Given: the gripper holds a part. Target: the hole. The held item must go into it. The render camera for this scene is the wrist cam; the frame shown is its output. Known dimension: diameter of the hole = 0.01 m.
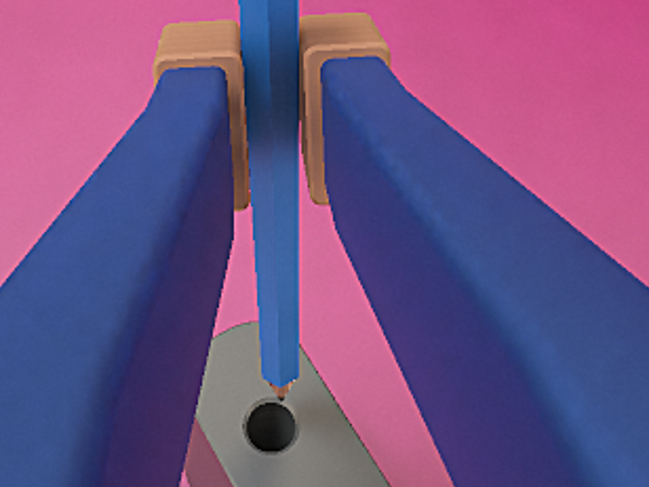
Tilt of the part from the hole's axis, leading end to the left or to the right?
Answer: Right
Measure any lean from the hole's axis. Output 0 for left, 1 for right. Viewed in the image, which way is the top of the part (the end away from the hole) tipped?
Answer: 0
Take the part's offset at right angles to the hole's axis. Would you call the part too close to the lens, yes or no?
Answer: No
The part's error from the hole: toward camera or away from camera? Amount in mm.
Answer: Away from camera, 3.0 mm.
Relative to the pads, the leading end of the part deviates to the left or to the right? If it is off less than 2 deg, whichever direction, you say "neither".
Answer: neither
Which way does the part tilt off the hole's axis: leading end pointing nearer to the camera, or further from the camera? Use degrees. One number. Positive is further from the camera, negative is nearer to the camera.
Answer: -1
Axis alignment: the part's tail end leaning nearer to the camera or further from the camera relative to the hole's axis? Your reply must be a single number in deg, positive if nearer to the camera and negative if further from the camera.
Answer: -1
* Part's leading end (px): (281, 399)
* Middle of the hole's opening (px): (271, 425)
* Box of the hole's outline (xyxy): [246, 401, 296, 451]
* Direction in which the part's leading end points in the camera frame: [-0.03, 0.69, 0.73]
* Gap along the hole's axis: 6.8 mm
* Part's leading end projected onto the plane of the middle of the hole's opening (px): (278, 412)
